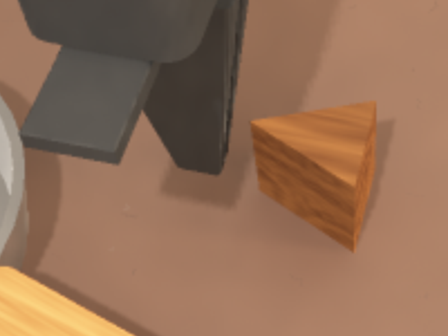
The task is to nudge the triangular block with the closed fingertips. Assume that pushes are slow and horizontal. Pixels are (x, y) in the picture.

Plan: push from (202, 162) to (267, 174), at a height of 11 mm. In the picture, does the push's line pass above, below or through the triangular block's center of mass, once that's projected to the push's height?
Through it

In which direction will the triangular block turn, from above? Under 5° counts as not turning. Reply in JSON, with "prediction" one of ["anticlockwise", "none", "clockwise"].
{"prediction": "none"}
